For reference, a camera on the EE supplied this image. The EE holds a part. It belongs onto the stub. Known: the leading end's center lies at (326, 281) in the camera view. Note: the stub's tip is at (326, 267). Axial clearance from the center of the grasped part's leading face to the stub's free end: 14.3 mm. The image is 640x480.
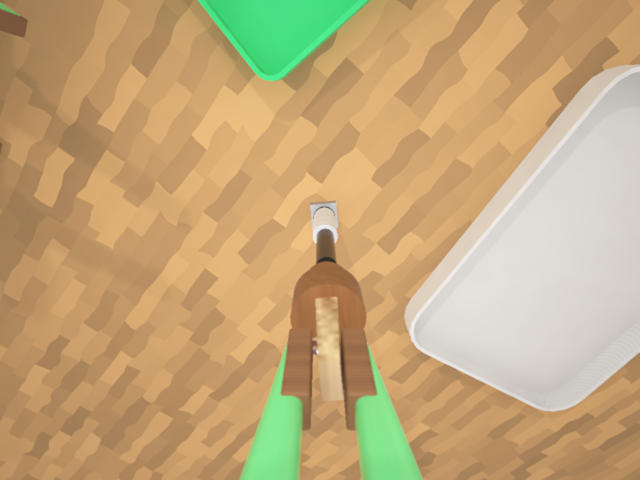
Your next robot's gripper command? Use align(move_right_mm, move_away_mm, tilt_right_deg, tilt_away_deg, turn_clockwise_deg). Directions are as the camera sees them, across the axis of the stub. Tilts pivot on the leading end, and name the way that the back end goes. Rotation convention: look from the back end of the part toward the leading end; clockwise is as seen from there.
align(0.2, 0.0, 0, 0, 0)
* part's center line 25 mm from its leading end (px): (328, 315)
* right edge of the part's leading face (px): (348, 280)
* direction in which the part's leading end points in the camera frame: [0.00, -0.33, 0.94]
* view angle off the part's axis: 25.9°
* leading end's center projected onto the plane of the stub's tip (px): (326, 267)
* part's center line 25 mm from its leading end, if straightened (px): (328, 315)
